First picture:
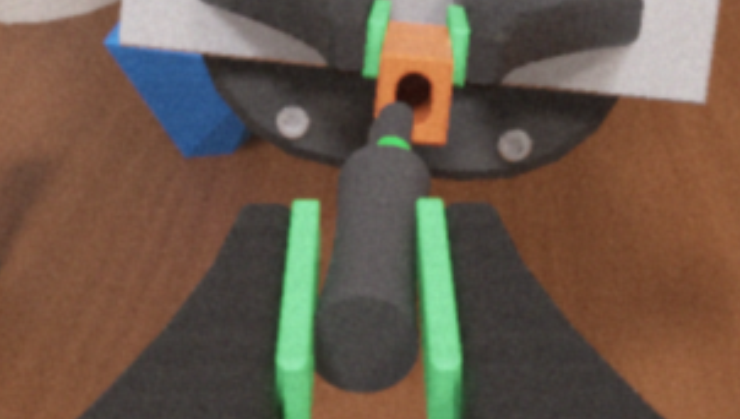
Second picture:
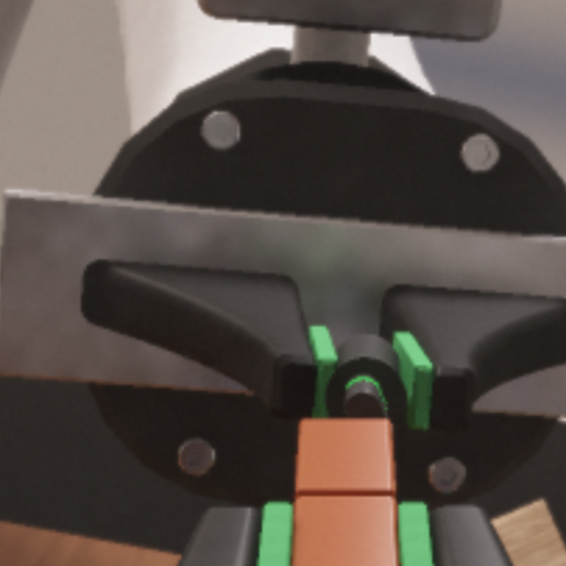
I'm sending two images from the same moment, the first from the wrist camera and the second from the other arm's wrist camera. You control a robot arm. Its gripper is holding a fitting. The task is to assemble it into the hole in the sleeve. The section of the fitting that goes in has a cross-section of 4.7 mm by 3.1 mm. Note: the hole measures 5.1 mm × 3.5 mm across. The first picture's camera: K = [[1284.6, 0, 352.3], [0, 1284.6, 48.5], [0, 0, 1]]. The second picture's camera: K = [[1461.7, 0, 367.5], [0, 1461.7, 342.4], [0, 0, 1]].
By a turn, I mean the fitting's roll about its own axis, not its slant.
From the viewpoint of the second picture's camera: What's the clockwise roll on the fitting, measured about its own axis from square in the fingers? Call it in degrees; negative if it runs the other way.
-27
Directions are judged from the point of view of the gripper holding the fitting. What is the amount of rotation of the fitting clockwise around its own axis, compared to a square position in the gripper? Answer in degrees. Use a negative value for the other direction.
27
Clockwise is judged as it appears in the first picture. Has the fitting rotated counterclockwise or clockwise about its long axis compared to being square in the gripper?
clockwise
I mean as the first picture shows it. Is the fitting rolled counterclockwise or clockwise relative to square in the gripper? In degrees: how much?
clockwise, 27 degrees
